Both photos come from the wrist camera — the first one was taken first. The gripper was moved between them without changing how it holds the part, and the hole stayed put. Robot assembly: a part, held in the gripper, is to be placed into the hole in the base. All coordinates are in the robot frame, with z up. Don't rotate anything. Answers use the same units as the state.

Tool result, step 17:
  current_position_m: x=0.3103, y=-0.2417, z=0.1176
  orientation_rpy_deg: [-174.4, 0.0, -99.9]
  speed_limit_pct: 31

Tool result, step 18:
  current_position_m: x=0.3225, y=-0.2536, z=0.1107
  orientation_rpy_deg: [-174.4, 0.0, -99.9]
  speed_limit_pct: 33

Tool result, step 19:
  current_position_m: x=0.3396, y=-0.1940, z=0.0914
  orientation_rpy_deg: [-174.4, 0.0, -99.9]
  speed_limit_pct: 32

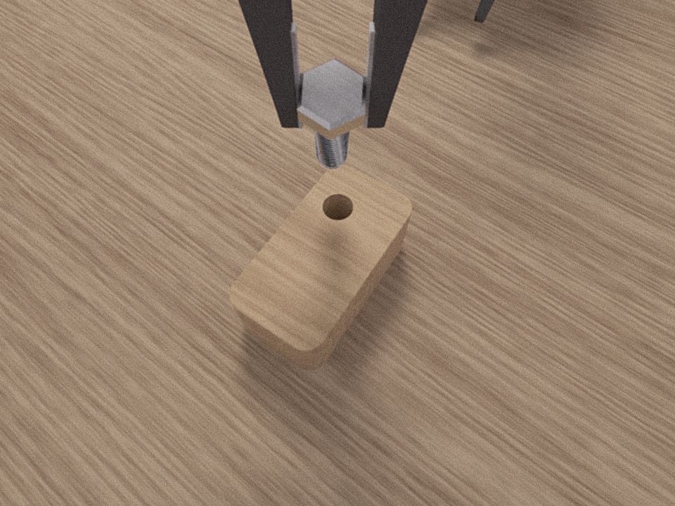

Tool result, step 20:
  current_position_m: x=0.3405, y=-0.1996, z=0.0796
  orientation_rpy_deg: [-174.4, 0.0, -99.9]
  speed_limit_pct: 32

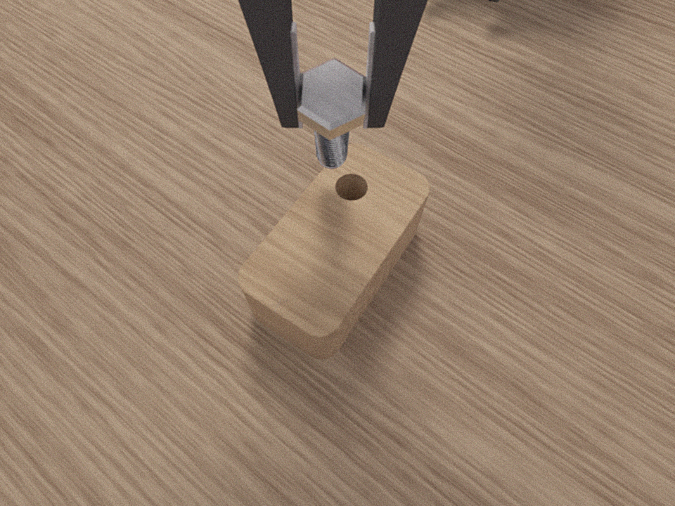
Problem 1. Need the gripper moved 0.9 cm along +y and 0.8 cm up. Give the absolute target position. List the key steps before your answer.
Now at x=0.3405, y=-0.1996, z=0.0796
Move by x=0.0000, y=0.0090, z=0.0080
x: 0.3405 + 0.0000 = 0.3405
y: -0.1996 + 0.0090 = -0.1906
z: 0.0796 + 0.0080 = 0.0876
Final answer: x=0.3405, y=-0.1906, z=0.0876
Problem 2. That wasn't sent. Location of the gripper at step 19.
x=0.3396, y=-0.1940, z=0.0914
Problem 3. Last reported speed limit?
32%
